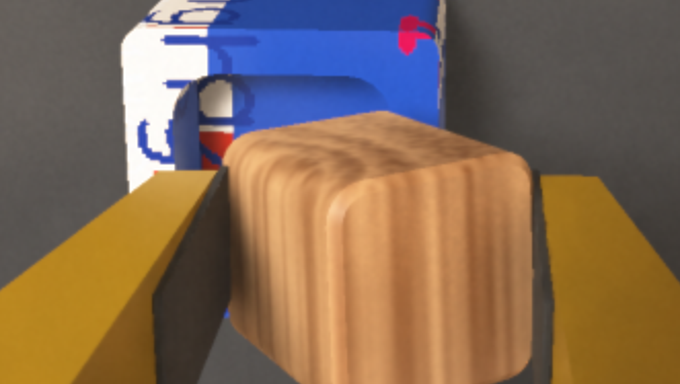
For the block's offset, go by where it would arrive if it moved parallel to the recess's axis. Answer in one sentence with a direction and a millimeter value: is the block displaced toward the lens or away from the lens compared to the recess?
It is displaced 3.2 mm toward the lens.
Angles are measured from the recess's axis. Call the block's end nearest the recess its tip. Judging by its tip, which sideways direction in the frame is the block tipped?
Left
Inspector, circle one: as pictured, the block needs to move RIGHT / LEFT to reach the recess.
Left
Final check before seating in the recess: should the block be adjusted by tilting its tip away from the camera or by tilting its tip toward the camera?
It should be adjusted by tilting its tip 21° toward the camera.
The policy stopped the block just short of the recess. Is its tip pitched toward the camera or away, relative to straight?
Its tip is pitched away from the camera.
